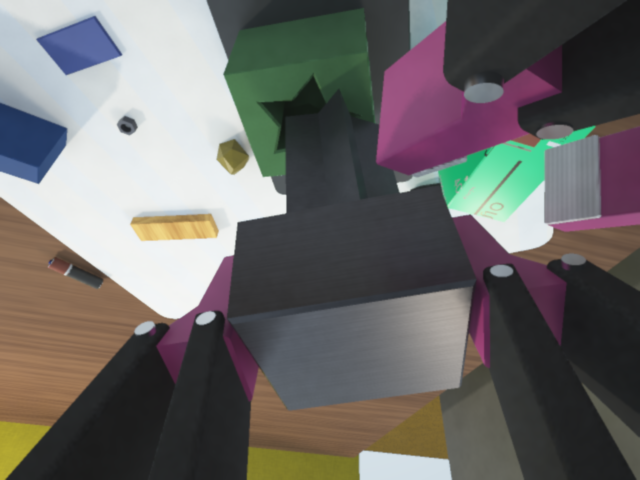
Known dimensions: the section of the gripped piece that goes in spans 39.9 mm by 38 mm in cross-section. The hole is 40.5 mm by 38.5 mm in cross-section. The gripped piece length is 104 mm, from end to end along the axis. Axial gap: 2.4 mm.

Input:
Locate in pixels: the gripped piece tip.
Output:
(331, 134)

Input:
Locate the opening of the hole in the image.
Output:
(307, 123)

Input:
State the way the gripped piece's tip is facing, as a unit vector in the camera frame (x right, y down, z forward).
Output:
[-0.06, -0.72, 0.69]

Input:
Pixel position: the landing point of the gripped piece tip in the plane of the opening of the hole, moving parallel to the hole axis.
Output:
(331, 130)

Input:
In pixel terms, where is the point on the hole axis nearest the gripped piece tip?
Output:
(307, 126)

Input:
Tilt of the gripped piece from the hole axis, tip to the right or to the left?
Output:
Left

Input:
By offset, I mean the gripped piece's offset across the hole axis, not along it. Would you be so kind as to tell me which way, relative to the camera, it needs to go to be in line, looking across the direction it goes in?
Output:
Toward the camera

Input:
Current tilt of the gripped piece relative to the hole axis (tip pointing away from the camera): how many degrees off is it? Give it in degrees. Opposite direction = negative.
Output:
3
